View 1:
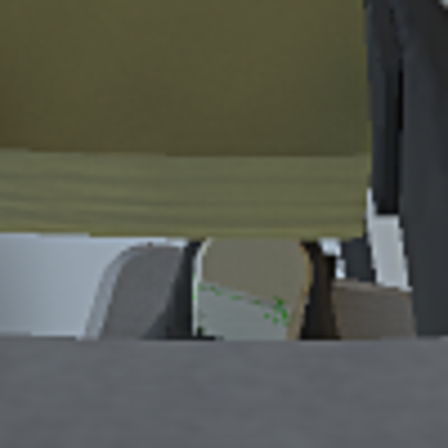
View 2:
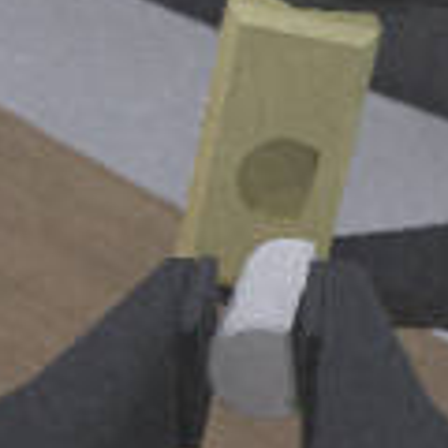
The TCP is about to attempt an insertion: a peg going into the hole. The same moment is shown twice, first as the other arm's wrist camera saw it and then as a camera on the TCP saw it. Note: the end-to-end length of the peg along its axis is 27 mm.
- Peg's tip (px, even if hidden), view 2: [291, 281]
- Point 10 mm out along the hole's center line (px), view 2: [284, 212]
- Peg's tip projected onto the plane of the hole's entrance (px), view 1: [253, 197]

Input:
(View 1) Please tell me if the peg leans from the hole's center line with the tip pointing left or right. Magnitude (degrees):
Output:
Right, 2 degrees

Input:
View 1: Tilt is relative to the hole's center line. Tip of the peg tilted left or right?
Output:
Right

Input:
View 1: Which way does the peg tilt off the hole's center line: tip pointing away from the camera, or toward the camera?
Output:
Toward

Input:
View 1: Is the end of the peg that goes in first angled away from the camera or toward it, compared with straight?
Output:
toward

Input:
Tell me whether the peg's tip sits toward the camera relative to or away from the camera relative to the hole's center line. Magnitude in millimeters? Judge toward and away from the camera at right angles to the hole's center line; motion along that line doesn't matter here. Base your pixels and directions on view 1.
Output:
Toward, 2.4 mm
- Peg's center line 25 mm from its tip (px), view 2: [262, 368]
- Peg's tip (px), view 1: [253, 269]
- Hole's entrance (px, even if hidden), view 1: [177, 177]

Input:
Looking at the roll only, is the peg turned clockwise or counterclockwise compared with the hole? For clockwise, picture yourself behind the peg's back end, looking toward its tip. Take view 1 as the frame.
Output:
Counterclockwise

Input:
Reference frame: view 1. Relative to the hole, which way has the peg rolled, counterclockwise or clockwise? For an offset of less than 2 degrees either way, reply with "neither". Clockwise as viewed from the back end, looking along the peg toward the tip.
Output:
Counterclockwise
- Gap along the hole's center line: 14.3 mm
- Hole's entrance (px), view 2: [284, 183]
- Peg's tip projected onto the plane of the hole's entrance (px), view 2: [289, 235]
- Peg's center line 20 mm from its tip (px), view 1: [245, 330]
